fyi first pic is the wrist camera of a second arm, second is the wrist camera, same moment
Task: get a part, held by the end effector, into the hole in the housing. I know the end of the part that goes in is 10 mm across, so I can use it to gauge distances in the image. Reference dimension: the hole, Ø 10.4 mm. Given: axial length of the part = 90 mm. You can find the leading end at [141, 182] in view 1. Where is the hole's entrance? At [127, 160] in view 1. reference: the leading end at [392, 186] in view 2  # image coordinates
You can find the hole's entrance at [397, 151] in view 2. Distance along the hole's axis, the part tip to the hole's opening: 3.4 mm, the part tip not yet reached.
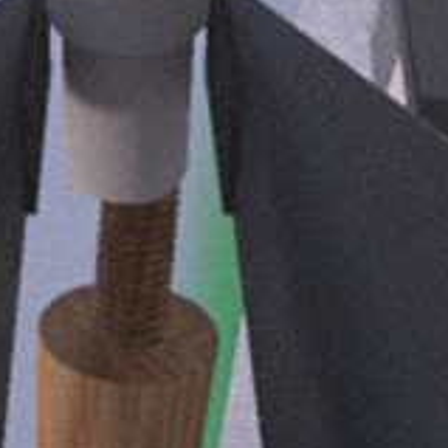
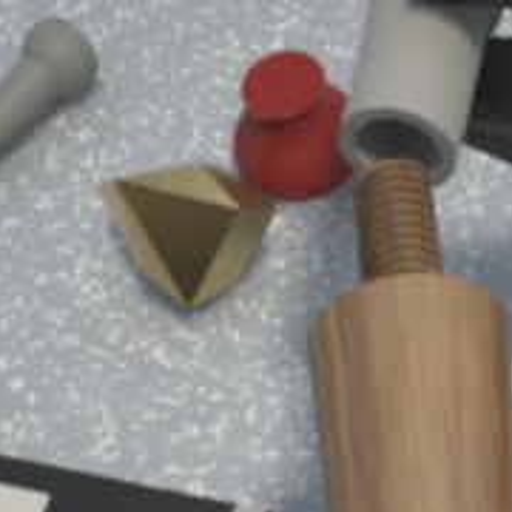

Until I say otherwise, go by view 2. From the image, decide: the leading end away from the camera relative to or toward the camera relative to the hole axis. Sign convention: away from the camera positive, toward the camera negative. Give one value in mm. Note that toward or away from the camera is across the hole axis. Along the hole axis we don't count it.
1.8
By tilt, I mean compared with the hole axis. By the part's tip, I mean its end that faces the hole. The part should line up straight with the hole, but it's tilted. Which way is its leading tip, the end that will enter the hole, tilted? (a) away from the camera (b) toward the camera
a
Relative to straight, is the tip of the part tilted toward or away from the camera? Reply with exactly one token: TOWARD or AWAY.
AWAY
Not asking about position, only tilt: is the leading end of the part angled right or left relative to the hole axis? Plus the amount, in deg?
left, 16°
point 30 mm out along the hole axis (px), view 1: [126, 324]
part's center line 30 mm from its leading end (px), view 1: [123, 388]
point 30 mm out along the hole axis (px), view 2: [343, 378]
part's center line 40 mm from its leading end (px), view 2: [423, 486]
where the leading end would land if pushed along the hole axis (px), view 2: [398, 161]
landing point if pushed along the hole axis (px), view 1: [142, 161]
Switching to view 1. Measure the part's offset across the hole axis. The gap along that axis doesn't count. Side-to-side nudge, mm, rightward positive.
-1.8 mm
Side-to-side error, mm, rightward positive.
1.8 mm
